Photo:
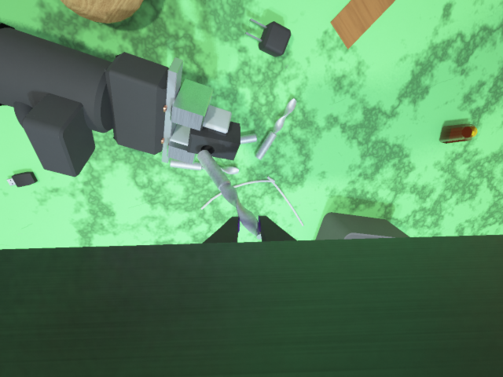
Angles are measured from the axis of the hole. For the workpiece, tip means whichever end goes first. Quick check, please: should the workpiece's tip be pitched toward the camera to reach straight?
Yes

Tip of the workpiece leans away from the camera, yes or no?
Yes

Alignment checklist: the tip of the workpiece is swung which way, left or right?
left

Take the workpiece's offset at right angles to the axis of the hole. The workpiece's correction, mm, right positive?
3.6 mm

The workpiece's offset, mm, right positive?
-3.6 mm
